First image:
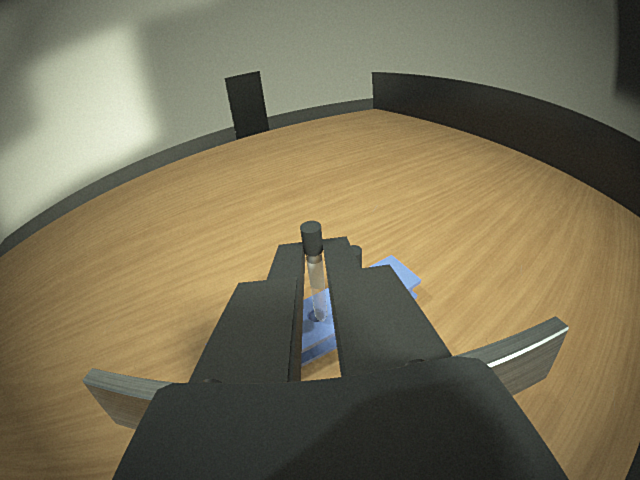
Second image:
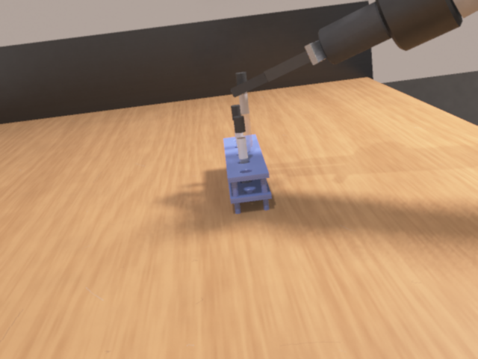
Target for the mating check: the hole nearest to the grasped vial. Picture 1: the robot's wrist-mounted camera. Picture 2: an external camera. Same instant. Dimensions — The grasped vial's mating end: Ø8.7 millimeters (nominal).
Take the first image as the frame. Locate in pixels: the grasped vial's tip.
(322, 320)
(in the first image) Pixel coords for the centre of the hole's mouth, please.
(316, 314)
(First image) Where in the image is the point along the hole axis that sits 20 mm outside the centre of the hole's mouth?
(312, 297)
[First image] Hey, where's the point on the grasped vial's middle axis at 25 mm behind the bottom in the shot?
(319, 299)
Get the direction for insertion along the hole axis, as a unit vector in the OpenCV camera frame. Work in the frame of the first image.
[0.09, 0.79, 0.60]
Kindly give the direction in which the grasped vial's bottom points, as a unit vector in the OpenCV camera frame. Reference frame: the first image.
[0.07, 0.80, 0.60]
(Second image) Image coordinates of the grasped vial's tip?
(249, 151)
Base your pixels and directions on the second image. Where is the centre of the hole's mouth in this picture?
(242, 153)
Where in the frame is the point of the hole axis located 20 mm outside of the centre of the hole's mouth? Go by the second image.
(239, 134)
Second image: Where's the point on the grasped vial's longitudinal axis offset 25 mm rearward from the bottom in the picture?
(246, 128)
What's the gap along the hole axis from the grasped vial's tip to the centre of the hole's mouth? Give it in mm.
1.0 mm
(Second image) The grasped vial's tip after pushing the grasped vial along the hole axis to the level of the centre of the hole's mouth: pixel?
(249, 152)
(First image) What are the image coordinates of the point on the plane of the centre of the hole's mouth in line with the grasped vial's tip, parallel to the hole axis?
(322, 321)
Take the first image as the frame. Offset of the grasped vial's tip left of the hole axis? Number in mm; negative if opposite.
-3.2
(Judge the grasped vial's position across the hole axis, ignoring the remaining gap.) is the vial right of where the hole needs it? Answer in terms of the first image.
yes
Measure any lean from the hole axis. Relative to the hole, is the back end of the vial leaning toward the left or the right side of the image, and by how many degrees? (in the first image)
Toward the right side, 2 degrees
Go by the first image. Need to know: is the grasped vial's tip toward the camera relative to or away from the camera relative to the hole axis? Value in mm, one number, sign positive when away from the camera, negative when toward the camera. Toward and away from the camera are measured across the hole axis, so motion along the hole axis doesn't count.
-6.9
